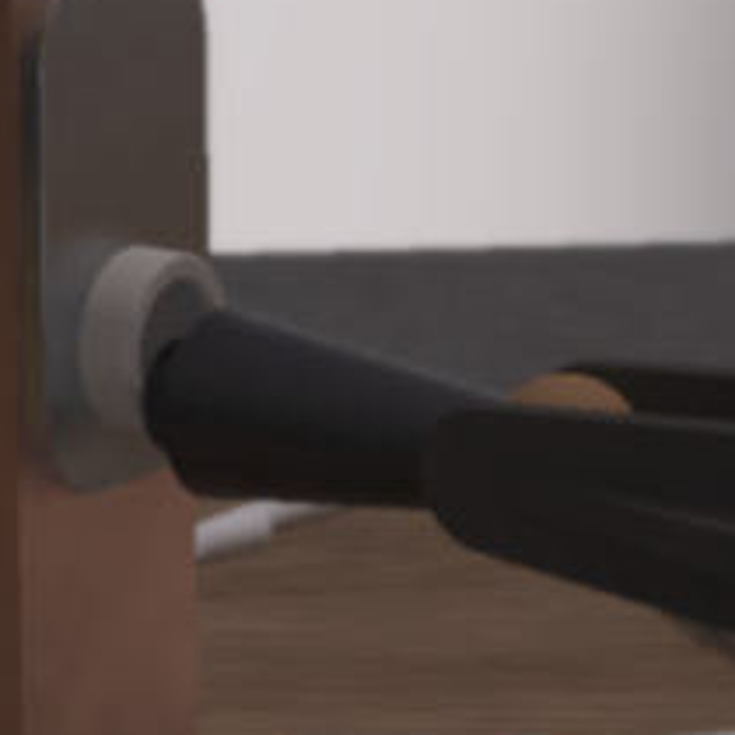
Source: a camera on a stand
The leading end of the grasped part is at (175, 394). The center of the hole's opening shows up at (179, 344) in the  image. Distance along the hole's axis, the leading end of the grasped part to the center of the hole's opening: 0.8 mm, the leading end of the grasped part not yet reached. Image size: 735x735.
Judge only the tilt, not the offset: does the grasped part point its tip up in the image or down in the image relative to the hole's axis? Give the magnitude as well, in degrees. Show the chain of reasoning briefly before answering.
Tip at (175, 394)
30 mm back along its center line: (377, 433)
If it were straight, that would be at (379, 434)
The difference has a component of 0.6 px up in the image
At about 8.28 px/mm, that's 0.6 / 8.28 = 0.1 mm
Its rear end leans asin(0.1 / 30) = 0° that way
=> 0°

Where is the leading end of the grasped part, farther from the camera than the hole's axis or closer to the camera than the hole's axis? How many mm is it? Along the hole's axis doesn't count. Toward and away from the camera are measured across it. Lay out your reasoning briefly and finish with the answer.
Tip at (175, 394), hole at (179, 344)
Gap along the axis ≈ 0.8 mm
Pushed straight in, it lands at (170, 393)
Its miss has a component of 1.7 px closer to the camera
Scale that way ≈ 4.34 px/mm
Offset = 1.7 / 4.34 = 0.4 mm
=> 0.4 mm closer
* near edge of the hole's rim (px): (145, 337)
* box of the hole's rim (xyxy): [143, 281, 214, 407]
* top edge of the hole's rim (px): (189, 282)
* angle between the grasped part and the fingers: 1°
